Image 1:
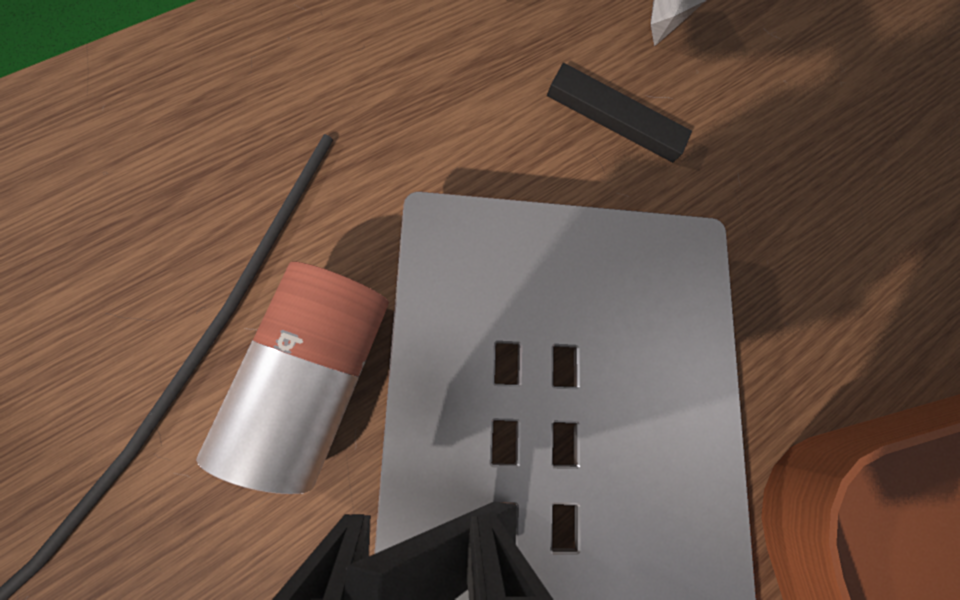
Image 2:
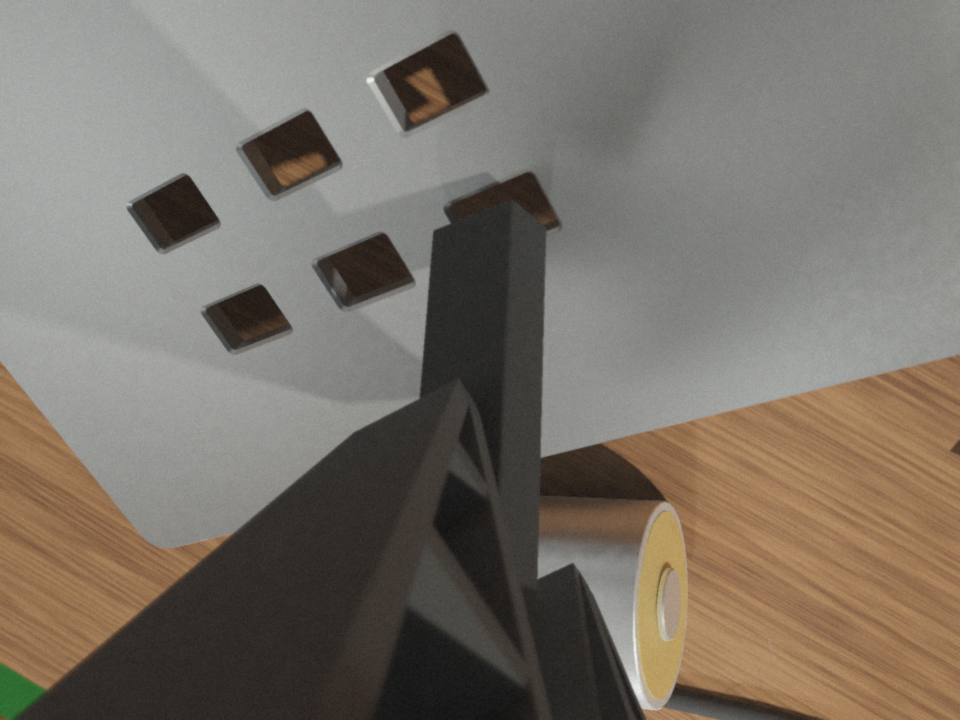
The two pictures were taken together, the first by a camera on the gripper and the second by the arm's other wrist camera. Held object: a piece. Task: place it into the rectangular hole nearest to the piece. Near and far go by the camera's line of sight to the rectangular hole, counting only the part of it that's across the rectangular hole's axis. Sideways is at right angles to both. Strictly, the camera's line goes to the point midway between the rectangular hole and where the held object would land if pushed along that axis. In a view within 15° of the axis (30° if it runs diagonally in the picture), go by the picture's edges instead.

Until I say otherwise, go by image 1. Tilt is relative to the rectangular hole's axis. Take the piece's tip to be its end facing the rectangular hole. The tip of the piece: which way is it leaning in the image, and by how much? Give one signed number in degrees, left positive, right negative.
-26°

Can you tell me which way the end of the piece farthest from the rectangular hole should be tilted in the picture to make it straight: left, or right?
Right

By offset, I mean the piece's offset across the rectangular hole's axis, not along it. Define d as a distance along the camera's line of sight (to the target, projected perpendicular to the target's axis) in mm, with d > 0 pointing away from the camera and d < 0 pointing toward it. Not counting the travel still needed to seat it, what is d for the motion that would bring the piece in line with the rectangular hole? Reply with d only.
0.9

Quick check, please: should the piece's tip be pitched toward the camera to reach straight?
Yes
